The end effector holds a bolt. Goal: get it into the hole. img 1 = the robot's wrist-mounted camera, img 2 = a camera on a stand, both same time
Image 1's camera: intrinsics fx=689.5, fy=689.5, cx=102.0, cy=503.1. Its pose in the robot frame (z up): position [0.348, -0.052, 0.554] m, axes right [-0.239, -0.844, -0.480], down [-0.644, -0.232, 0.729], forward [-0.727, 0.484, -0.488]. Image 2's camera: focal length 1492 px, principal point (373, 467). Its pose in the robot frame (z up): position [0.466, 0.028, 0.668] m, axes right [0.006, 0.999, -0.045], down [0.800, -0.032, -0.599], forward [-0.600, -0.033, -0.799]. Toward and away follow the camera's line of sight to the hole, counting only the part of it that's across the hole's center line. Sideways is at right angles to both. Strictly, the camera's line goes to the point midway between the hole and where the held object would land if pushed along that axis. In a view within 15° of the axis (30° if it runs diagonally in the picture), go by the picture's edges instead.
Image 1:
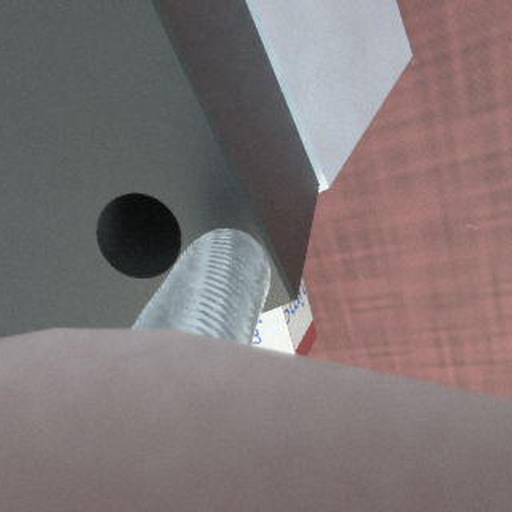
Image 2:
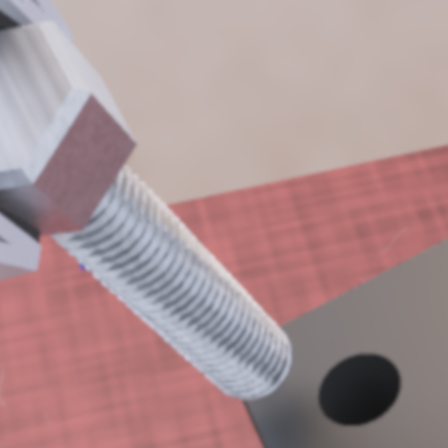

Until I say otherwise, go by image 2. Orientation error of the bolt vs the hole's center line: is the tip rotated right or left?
right
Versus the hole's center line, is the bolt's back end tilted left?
yes
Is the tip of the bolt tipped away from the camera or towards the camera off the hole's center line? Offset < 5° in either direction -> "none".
away
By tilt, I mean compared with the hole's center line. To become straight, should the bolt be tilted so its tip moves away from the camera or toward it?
It should be tilted so its tip moves toward the camera.
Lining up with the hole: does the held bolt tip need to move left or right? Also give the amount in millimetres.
right, 14.6 mm
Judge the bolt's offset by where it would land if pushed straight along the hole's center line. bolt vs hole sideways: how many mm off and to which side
14.6 mm, left
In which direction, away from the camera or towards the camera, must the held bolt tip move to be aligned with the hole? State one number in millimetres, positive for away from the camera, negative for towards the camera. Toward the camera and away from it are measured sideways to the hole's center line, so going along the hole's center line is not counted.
-10.4
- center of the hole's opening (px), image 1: (138, 237)
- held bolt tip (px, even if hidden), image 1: (224, 274)
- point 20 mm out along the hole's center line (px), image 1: (108, 290)
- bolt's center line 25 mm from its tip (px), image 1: (200, 324)
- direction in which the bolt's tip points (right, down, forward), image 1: [0.28, -0.55, 0.79]
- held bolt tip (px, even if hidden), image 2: (254, 363)
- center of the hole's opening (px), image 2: (359, 389)
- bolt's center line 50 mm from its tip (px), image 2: (132, 243)
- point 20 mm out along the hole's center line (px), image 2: (326, 328)
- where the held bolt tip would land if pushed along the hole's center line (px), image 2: (272, 391)
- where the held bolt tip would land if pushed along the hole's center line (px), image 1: (233, 248)
